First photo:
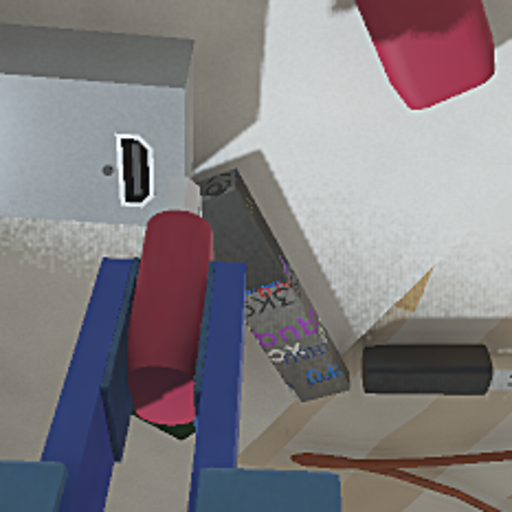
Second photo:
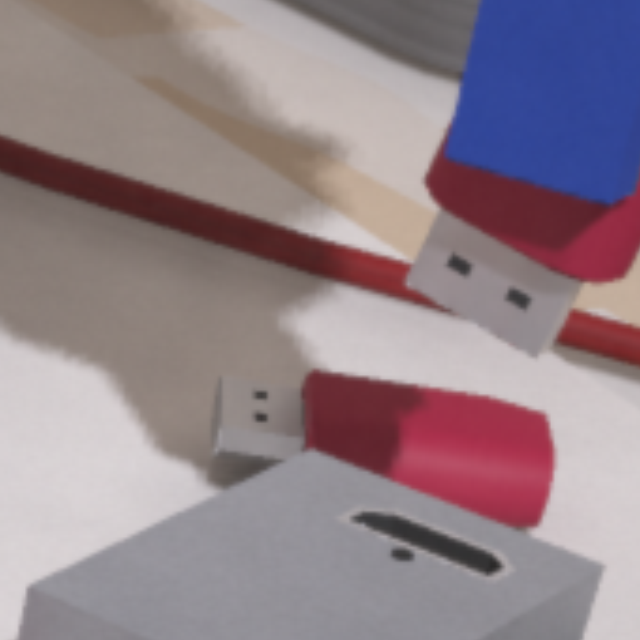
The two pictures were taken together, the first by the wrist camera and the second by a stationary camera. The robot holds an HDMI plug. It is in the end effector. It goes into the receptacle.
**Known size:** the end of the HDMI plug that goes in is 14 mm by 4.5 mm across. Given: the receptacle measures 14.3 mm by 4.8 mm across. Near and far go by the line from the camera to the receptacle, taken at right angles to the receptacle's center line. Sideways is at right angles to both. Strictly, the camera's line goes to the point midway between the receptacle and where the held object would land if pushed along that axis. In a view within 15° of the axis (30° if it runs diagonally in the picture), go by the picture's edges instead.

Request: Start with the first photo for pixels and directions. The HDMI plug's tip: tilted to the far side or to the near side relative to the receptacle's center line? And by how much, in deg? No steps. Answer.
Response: 11° to the near side

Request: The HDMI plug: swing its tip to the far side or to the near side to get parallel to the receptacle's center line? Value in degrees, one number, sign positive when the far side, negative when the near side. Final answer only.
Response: 11

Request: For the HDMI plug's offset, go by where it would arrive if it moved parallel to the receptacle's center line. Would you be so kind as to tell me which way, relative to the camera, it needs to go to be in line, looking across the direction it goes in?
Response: Away from the camera

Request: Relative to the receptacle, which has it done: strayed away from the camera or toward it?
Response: toward

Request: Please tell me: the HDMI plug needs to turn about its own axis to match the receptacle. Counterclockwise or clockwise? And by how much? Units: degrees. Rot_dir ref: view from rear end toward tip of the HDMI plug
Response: 3° clockwise

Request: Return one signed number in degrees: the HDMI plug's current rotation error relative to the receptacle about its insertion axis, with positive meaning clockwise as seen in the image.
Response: -3
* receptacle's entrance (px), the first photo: [136, 172]
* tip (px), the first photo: [187, 206]
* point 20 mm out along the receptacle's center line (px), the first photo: [118, 241]
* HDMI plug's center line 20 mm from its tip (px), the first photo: [174, 309]
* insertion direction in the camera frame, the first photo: [0.00, -0.67, 0.74]
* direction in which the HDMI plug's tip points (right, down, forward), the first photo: [0.02, -0.80, 0.60]
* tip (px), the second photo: [479, 316]
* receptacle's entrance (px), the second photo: [430, 541]
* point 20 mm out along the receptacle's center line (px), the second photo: [487, 334]
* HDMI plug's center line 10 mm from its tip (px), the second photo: [527, 220]
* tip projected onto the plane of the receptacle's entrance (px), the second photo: [432, 487]
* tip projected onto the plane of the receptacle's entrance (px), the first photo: [196, 149]
